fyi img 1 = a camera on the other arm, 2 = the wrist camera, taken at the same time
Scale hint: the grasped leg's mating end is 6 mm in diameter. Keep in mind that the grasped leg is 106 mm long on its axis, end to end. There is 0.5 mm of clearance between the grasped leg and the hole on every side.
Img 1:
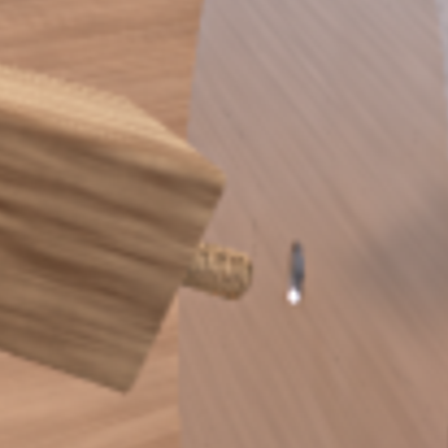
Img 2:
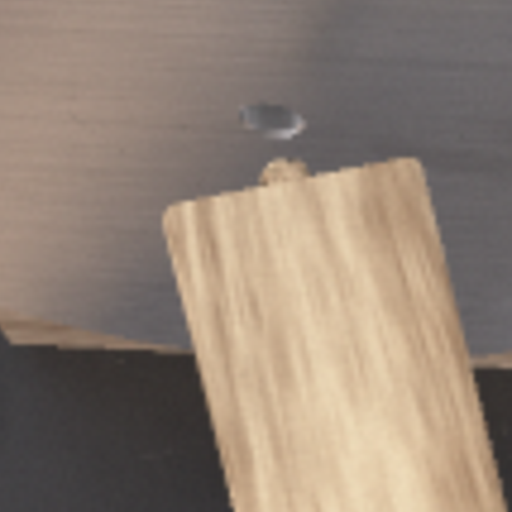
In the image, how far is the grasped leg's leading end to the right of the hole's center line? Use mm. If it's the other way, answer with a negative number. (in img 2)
2.6
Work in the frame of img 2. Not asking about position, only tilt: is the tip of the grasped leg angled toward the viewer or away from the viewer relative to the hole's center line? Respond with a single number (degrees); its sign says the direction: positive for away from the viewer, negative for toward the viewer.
25
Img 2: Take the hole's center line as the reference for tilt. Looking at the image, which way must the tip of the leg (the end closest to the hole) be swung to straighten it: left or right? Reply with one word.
right
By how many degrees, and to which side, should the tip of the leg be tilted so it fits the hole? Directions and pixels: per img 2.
13° to the right
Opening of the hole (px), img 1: [296, 270]
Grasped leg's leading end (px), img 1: [239, 277]
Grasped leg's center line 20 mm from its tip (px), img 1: [105, 236]
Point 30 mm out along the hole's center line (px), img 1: [53, 267]
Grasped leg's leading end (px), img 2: [284, 177]
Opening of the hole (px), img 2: [271, 120]
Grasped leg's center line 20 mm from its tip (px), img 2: [312, 290]
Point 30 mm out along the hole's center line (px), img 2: [236, 350]
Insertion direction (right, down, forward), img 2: [0.04, -0.88, 0.47]
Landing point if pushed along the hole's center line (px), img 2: [292, 121]
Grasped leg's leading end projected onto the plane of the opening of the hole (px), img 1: [300, 278]
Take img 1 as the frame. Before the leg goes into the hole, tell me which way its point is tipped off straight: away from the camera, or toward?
Away
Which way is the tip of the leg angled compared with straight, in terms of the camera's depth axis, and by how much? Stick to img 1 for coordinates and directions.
Away from the camera, 25°
